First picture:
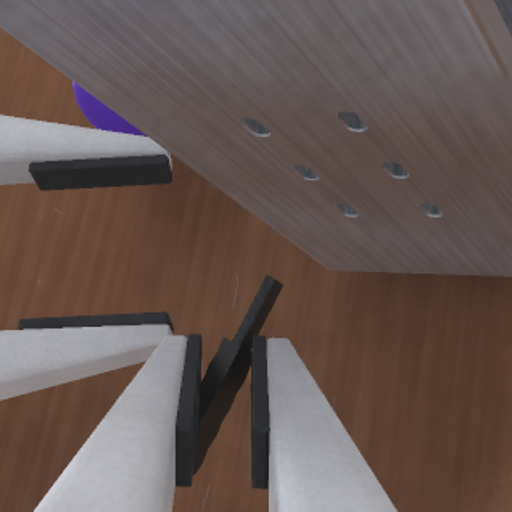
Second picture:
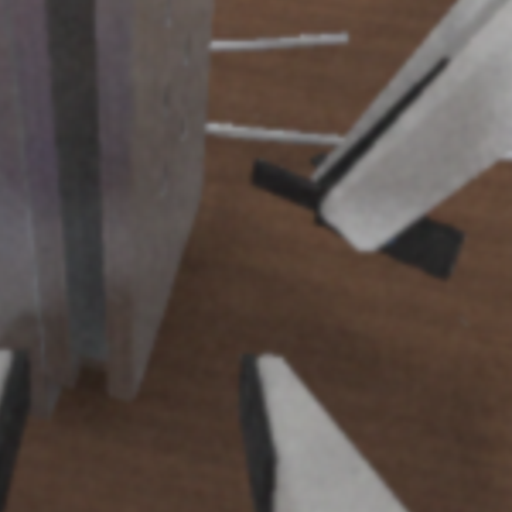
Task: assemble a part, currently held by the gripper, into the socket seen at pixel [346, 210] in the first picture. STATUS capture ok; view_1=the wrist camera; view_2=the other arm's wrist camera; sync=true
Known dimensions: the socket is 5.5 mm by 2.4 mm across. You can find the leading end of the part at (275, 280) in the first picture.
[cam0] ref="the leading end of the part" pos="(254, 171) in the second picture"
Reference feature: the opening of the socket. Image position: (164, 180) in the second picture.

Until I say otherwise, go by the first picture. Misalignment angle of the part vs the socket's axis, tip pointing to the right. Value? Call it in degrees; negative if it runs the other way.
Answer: 18

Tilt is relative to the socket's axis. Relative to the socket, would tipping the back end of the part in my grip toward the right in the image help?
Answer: Yes

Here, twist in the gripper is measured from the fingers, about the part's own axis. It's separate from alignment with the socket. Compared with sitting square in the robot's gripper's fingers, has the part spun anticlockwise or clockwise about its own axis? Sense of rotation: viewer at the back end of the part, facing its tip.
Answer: anticlockwise

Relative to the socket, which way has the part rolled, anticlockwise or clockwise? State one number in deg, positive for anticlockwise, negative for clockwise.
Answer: -7

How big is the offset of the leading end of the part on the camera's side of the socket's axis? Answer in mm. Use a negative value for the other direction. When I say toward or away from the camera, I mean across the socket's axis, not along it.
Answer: 6.3

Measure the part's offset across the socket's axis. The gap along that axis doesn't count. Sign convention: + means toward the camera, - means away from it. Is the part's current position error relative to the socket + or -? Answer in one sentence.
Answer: The error is +.

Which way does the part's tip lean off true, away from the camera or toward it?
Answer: Toward
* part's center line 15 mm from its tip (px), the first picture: (229, 368)
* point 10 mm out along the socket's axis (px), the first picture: (338, 269)
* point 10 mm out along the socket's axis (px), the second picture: (225, 191)
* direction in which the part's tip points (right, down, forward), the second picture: [-0.81, -0.39, 0.43]
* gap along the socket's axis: 14.9 mm
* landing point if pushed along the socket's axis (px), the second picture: (157, 154)
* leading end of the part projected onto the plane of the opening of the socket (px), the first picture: (290, 188)

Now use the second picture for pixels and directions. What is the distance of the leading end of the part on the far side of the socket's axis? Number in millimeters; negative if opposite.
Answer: -10.6

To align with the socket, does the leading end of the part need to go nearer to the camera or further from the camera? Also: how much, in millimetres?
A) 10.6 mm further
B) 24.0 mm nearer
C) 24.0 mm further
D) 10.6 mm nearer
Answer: A

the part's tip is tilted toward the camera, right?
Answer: no

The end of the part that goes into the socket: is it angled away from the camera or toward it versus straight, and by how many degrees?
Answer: Away from the camera, 16°
